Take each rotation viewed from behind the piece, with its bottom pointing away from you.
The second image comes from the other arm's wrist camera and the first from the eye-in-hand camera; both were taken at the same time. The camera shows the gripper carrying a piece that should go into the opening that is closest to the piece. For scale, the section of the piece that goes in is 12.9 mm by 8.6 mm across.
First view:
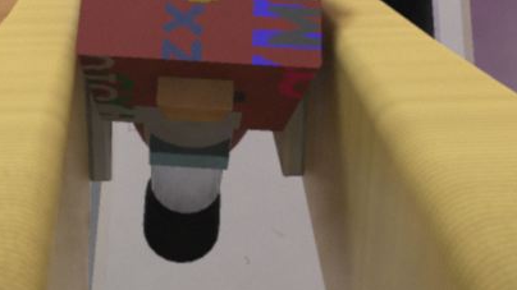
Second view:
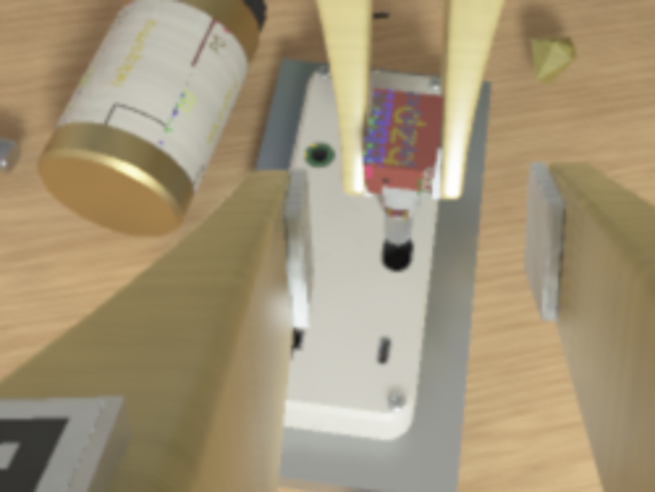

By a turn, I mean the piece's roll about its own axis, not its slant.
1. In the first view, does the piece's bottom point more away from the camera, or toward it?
Away
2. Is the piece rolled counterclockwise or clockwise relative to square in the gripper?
Clockwise
